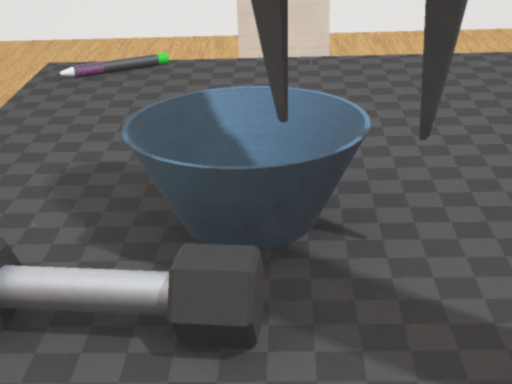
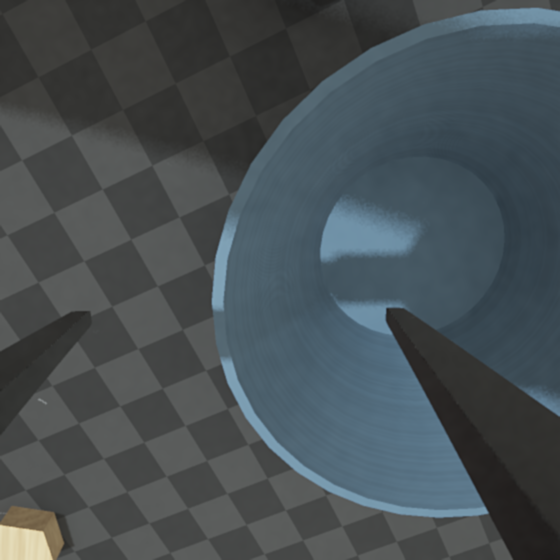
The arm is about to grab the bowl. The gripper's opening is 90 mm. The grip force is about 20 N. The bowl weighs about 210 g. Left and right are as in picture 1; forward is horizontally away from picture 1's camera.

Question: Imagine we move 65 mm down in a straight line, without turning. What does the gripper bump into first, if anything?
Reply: Nothing
